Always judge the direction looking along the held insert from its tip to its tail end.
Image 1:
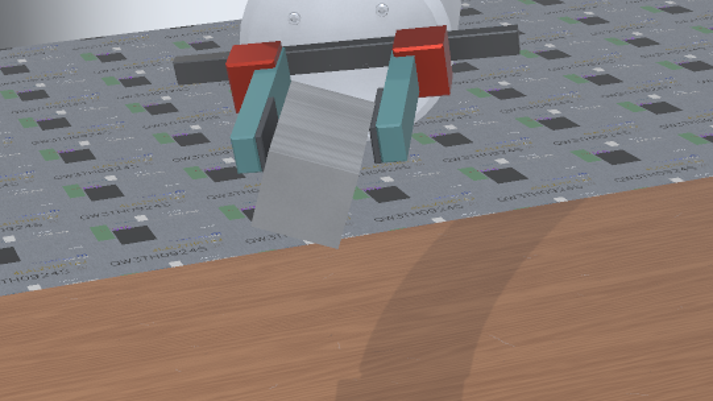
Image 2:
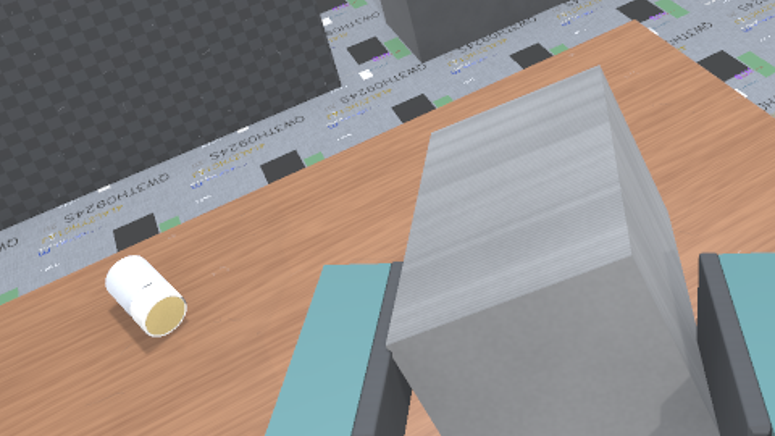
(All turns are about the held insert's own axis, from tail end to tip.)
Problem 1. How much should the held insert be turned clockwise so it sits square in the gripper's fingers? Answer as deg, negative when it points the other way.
-22.0
